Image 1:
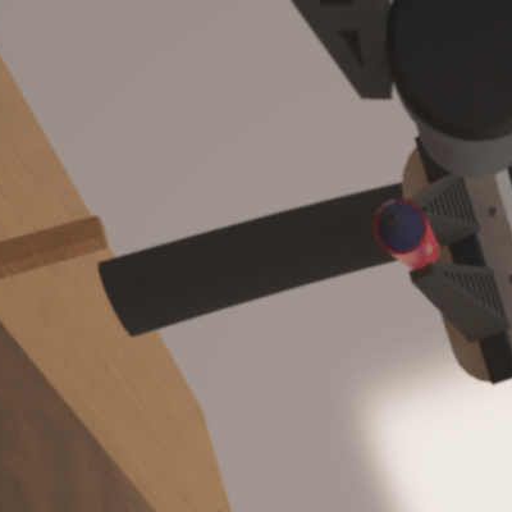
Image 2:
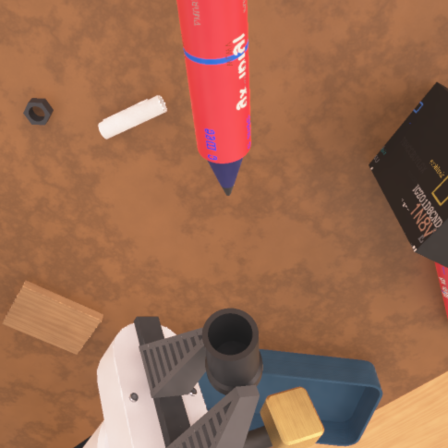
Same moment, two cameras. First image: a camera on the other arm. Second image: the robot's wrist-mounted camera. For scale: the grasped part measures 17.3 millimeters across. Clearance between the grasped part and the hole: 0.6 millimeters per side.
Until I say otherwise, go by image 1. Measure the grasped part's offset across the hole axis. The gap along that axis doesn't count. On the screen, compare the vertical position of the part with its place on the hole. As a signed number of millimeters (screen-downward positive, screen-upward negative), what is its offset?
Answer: +11 mm
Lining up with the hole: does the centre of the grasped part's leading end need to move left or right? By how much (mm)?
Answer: 23 mm right
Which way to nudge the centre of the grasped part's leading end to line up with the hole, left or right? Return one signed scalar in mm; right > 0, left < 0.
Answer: 23
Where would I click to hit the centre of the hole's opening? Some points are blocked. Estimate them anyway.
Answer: [475, 114]
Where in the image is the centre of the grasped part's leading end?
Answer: [391, 216]
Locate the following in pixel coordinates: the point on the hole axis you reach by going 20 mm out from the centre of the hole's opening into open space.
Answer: [474, 140]
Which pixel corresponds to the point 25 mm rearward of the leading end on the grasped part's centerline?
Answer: [400, 227]
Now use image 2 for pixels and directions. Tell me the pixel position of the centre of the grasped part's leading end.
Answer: [228, 194]
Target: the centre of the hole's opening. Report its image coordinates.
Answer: [230, 333]
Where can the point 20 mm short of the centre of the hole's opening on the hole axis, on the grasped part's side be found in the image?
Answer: [227, 310]
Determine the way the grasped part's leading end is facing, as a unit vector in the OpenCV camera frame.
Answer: [0.11, 0.65, 0.75]
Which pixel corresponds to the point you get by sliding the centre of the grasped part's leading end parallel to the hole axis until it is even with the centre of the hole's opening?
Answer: [235, 279]
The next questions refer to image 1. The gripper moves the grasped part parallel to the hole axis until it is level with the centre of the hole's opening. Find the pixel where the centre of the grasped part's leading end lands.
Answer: [358, 175]
